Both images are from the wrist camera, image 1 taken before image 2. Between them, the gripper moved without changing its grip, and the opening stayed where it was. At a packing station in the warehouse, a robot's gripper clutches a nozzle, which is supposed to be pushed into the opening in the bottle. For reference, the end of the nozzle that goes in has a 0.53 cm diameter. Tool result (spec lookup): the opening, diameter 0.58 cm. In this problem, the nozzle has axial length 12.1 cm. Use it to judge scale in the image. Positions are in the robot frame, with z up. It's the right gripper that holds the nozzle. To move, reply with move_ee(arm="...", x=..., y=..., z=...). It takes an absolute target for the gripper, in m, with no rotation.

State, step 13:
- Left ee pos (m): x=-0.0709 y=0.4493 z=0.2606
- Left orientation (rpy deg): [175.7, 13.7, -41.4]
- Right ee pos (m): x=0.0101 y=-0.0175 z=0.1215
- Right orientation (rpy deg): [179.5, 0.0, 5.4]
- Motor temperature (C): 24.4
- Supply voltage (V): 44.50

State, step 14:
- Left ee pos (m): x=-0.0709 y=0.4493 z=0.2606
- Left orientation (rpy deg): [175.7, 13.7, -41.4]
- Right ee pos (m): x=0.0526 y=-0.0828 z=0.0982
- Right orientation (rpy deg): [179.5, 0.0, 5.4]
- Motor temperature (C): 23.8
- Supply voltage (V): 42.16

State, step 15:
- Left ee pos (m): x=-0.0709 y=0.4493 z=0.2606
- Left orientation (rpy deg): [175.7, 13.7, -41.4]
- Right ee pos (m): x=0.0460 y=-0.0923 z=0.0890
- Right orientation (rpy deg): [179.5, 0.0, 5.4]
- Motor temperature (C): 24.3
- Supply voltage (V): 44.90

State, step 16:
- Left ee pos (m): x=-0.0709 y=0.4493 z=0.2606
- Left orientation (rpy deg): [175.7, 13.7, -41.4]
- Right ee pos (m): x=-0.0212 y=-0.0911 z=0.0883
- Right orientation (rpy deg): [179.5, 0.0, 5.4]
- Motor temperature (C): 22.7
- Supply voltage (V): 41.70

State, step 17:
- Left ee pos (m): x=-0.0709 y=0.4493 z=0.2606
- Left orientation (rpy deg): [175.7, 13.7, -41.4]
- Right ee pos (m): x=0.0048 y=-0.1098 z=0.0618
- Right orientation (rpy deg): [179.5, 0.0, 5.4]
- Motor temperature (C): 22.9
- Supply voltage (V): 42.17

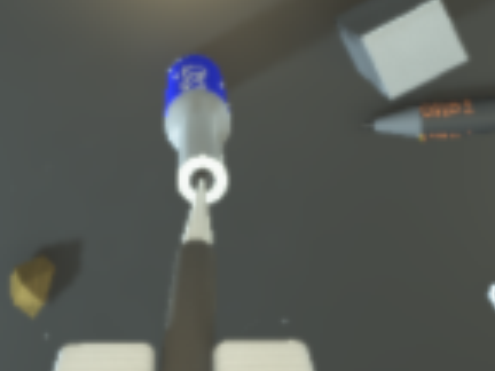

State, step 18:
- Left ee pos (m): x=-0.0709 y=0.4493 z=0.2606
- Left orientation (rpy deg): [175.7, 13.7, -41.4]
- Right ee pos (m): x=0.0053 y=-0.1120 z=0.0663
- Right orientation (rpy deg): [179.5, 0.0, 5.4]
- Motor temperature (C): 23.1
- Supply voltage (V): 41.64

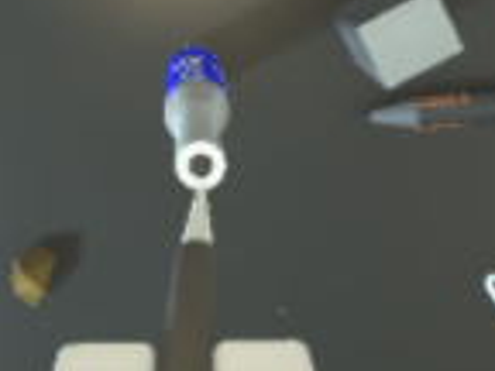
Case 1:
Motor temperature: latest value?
23.1 C
